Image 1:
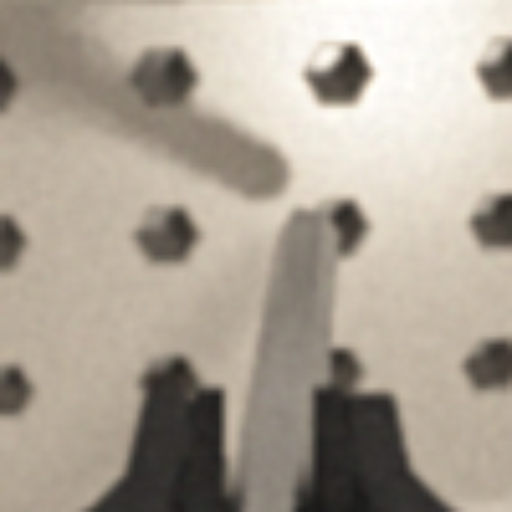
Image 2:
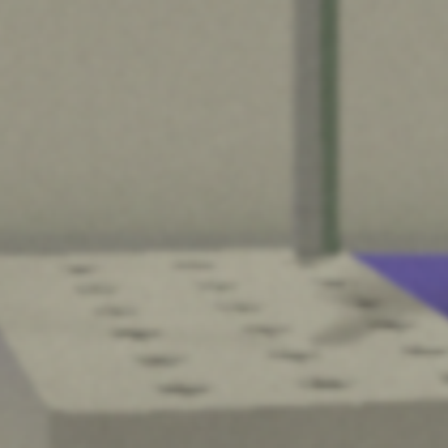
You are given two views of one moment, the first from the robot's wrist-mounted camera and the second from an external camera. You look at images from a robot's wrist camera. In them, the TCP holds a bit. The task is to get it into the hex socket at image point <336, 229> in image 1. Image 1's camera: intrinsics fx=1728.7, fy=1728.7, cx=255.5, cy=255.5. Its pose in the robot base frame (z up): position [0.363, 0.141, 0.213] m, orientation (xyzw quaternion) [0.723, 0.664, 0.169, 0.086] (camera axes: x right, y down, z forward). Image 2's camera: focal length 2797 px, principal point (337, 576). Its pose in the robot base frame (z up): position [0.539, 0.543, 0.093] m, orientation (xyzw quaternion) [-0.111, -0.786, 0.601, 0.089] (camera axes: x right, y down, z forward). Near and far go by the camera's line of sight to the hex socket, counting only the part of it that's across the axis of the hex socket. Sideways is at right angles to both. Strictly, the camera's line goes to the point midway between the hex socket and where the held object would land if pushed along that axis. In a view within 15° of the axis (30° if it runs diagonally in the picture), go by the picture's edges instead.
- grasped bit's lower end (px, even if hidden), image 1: (308, 233)
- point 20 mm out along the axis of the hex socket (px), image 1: (368, 290)
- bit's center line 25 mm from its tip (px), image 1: (298, 311)
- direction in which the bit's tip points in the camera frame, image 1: [0.07, -0.32, 0.94]
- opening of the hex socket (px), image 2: (295, 354)
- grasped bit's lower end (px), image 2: (316, 258)
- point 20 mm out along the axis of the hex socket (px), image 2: (295, 211)
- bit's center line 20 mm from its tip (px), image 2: (315, 114)
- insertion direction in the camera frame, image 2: [-0.01, 0.97, 0.26]
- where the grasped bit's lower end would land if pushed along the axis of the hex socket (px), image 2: (316, 346)
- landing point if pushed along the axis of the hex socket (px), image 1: (291, 197)
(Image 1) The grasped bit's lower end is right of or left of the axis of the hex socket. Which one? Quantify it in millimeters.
3 mm left
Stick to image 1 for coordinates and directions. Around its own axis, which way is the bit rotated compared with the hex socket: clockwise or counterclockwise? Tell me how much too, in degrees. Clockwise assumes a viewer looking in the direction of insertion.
1 deg clockwise
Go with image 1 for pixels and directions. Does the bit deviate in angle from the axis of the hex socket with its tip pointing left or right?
right
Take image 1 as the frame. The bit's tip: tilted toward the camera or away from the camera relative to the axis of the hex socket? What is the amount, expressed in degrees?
7 deg away
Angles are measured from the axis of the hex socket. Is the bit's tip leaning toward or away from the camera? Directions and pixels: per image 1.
It's leaning away from the camera.
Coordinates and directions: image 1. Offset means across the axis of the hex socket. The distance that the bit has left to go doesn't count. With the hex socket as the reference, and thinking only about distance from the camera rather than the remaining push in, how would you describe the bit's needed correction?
Further from the camera
